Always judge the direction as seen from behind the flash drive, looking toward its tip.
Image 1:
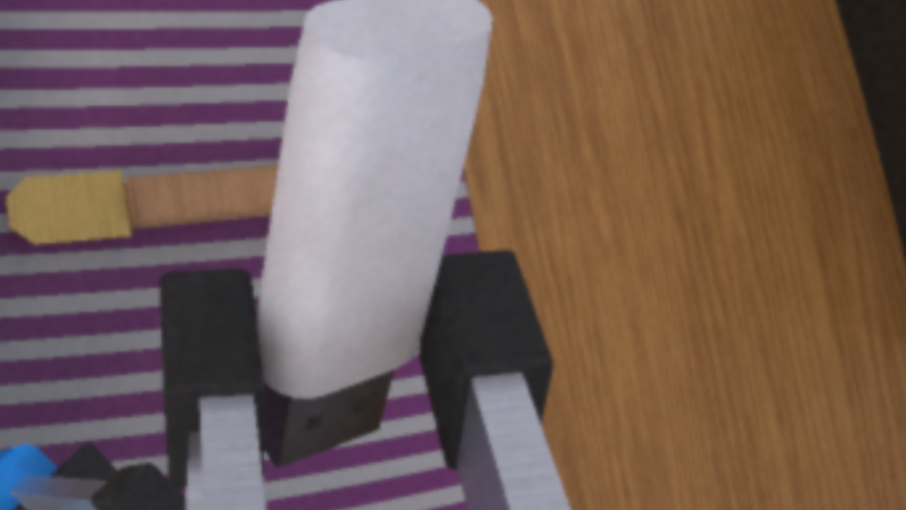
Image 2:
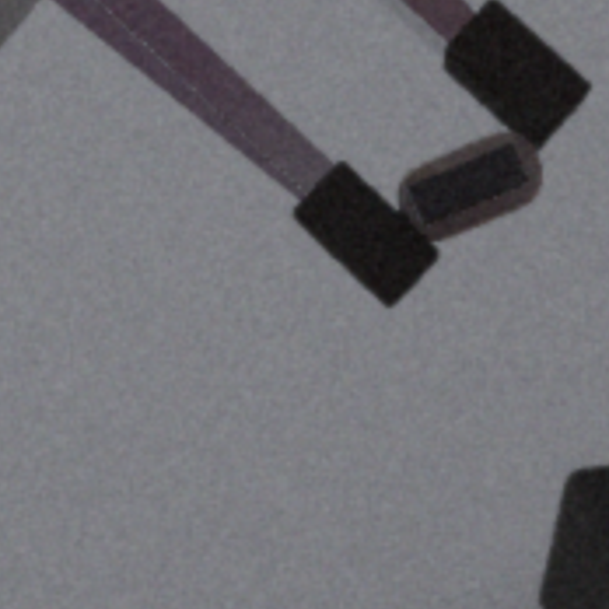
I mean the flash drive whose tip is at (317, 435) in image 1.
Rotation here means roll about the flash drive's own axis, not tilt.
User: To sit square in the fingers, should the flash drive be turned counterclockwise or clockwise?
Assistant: Clockwise
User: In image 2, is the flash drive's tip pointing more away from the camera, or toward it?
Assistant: Toward
